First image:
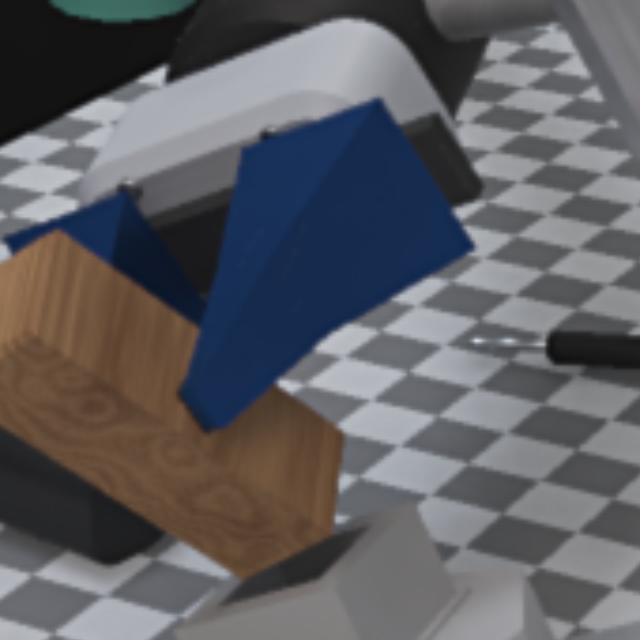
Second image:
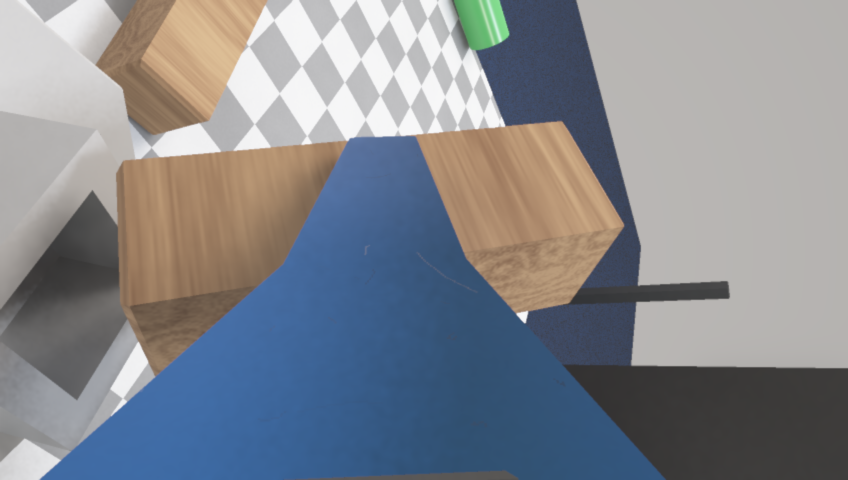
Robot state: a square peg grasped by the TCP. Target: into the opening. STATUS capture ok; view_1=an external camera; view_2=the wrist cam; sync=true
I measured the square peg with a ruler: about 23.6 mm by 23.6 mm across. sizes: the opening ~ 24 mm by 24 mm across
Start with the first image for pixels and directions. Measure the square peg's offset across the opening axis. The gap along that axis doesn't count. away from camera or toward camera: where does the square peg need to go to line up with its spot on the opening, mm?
away from camera, 6 mm
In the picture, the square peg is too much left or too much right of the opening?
Too much right
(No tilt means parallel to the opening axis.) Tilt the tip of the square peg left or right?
Left
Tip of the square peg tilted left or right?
Right
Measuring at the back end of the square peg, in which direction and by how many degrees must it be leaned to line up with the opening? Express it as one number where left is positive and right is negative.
-26°
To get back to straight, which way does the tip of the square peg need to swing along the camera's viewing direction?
Toward the camera
